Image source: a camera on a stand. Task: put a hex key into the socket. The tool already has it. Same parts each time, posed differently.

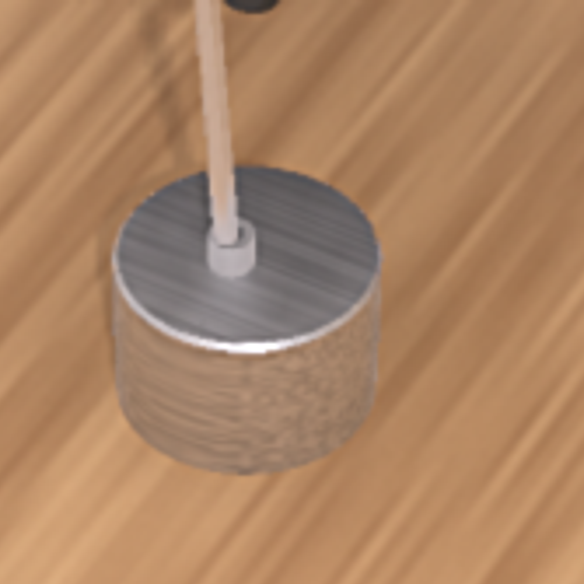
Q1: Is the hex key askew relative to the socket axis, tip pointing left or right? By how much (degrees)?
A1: Right, 4°
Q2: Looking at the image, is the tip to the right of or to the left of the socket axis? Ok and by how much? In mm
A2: Left, 0.7 mm
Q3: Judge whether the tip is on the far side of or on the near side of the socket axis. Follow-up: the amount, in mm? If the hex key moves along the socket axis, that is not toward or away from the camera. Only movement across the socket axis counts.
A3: Near side, 1.3 mm
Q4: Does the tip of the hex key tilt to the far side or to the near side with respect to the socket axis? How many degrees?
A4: Near side, 2°

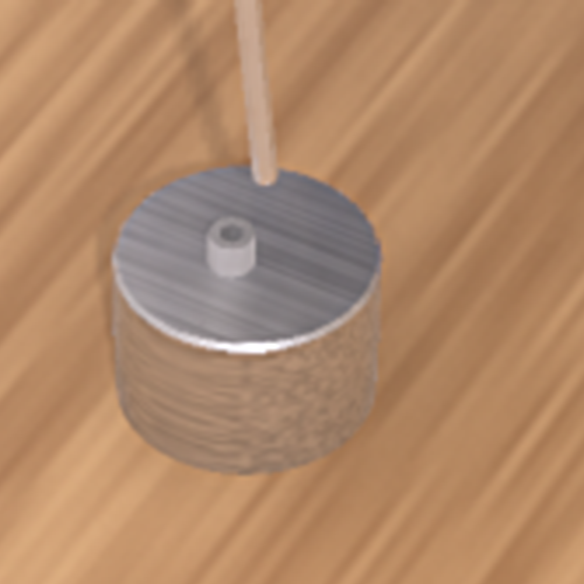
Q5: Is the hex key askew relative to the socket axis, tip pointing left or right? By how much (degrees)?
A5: Right, 5°
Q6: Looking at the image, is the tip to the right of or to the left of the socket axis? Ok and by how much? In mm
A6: Right, 4.3 mm
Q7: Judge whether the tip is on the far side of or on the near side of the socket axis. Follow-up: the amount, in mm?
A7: Near side, 2.5 mm
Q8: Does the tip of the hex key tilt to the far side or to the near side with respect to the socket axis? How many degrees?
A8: 0°

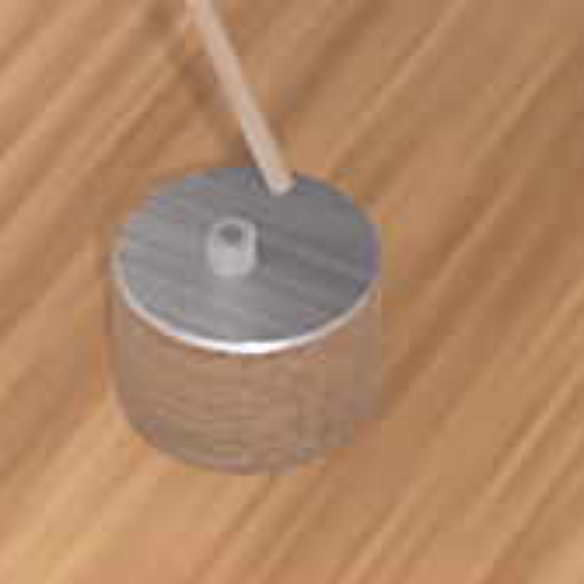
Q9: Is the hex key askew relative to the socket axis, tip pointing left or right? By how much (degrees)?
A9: Right, 23°
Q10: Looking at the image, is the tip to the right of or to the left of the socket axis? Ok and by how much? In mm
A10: Right, 6.6 mm
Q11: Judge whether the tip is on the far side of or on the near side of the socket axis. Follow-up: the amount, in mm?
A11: Far side, 6.7 mm
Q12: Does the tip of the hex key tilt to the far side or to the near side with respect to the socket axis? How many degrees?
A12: Near side, 16°

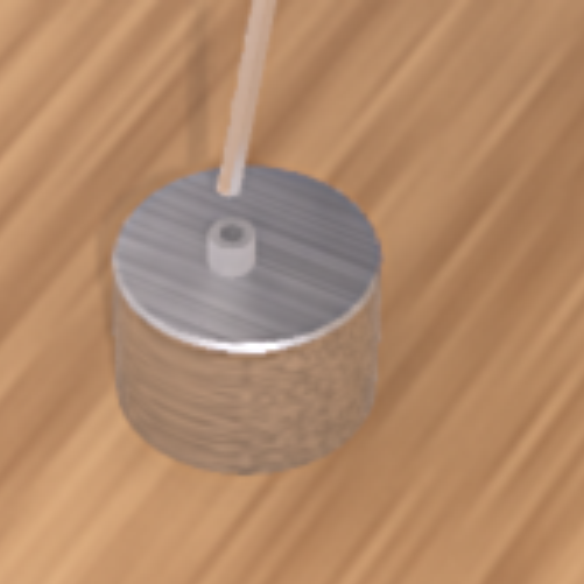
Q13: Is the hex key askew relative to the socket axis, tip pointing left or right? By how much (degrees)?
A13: Left, 9°
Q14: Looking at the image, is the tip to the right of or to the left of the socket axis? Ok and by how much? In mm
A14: Left, 0.5 mm
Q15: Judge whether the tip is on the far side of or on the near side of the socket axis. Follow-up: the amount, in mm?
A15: Far side, 2.6 mm
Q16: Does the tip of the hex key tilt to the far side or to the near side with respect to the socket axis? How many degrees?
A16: Near side, 5°

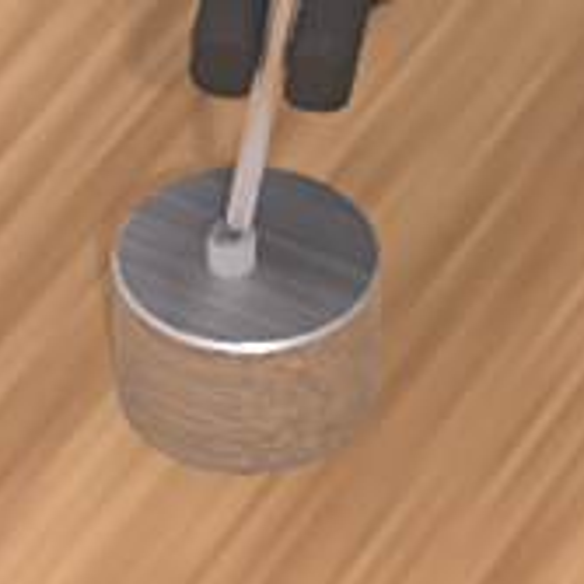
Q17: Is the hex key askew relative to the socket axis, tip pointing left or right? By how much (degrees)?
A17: Left, 5°
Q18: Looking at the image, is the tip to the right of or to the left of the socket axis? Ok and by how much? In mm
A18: Right, 0.9 mm
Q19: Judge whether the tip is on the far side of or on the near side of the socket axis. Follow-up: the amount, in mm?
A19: Far side, 1.2 mm
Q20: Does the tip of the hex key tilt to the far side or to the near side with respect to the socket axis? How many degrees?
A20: Far side, 21°

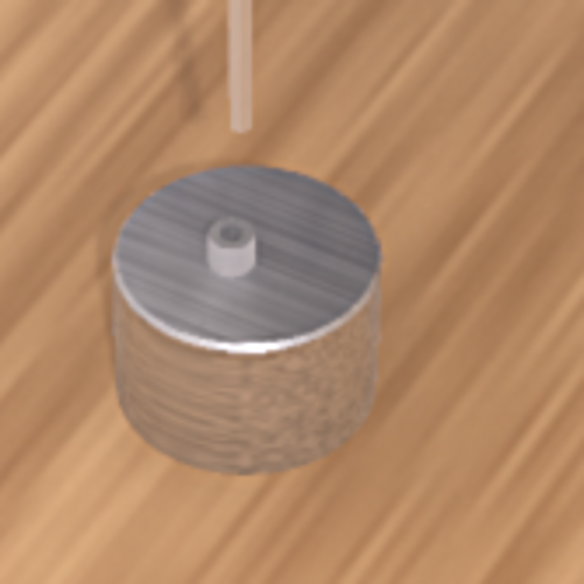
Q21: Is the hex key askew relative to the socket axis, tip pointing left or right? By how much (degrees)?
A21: Right, 1°
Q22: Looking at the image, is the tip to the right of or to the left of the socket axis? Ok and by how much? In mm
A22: Right, 1.1 mm
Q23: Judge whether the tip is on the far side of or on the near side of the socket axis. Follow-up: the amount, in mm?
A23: Near side, 0.9 mm
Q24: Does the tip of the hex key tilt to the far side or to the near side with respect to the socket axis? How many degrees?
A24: Near side, 6°

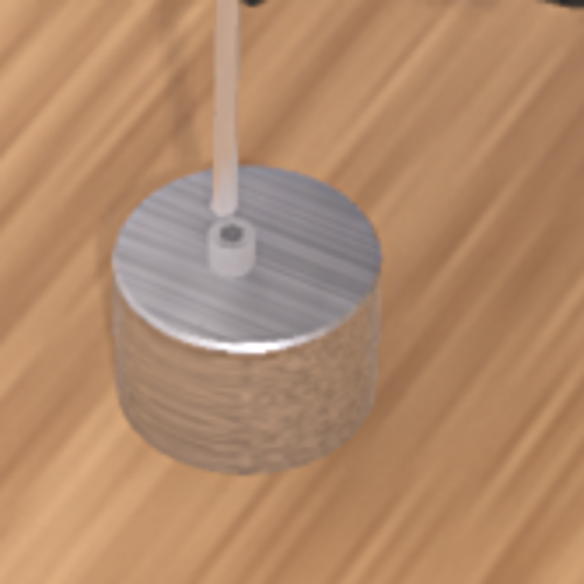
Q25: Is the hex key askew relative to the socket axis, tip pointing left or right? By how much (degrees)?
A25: Left, 1°
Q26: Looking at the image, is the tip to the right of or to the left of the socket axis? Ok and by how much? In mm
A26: Left, 0.9 mm
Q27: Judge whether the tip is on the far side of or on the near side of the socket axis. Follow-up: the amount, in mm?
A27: Far side, 1.0 mm
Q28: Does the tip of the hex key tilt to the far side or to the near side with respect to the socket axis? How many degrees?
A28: Far side, 1°

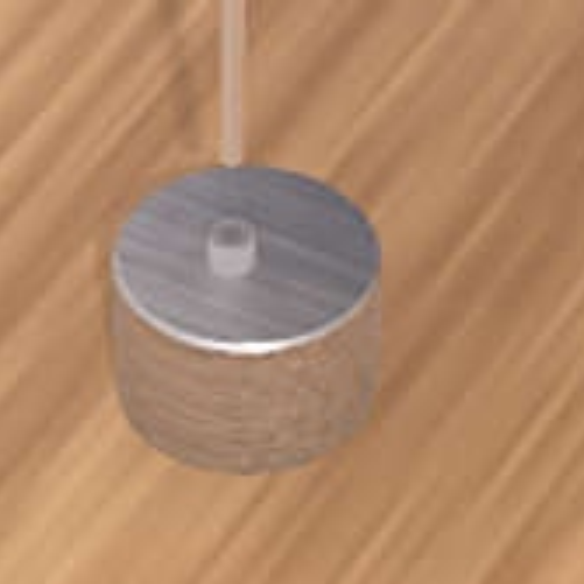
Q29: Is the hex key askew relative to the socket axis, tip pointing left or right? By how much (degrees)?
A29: 0°
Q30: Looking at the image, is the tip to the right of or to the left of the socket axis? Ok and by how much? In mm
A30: 0.0 mm
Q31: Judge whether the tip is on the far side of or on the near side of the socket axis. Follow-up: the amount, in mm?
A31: 0.0 mm
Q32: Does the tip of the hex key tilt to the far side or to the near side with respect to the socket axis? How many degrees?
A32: 0°
